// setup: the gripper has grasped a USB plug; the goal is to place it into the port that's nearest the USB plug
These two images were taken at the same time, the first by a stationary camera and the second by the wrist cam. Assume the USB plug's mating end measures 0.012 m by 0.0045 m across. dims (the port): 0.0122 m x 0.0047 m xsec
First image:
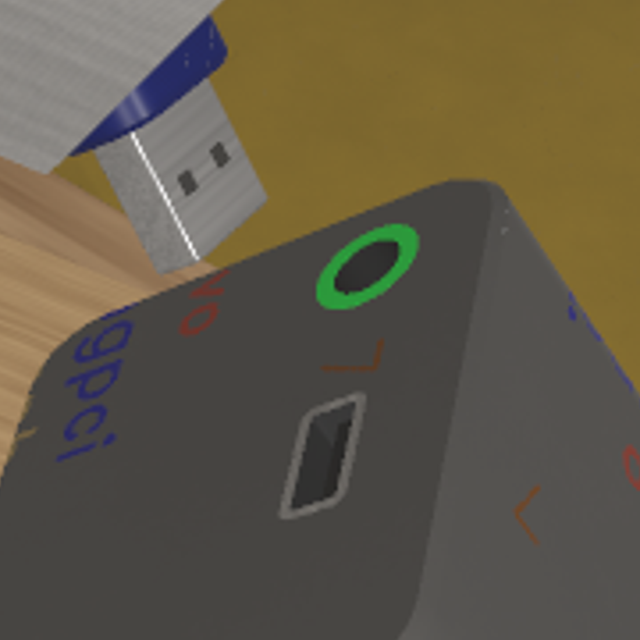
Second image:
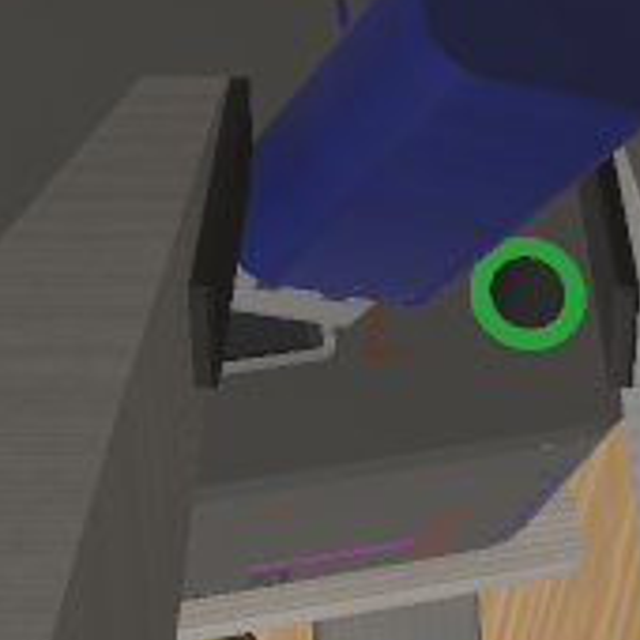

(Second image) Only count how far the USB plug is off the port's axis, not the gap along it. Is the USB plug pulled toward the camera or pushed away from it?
pulled

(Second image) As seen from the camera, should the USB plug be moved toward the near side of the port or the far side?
far

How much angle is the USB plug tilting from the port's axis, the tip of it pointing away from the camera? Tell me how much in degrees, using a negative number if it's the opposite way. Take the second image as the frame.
-5.3

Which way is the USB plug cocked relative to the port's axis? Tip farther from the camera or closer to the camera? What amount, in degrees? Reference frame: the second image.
5.3 deg closer

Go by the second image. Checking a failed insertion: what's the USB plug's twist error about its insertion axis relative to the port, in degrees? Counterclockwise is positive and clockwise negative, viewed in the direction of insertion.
-10.6°

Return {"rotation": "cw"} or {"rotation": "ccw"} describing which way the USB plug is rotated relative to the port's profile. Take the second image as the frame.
{"rotation": "cw"}

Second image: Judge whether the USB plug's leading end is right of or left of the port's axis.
Right

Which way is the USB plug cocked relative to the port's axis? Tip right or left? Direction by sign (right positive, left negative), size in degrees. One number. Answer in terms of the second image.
-17.7

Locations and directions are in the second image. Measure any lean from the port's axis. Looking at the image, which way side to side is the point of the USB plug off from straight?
Left
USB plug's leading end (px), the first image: (214, 238)
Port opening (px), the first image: (323, 455)
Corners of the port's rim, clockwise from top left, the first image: (311, 416), (357, 400), (335, 497), (288, 512)
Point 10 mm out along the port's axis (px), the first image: (263, 376)
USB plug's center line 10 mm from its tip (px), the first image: (158, 129)
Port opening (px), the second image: (253, 332)
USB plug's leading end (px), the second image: (275, 289)
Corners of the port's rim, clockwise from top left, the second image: (181, 316), (316, 297), (325, 348), (188, 368)
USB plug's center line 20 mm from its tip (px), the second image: (383, 183)
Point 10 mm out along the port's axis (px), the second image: (257, 296)
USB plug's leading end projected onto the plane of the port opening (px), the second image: (261, 378)
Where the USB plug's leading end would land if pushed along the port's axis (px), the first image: (366, 440)

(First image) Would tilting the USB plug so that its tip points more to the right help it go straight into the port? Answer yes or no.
yes
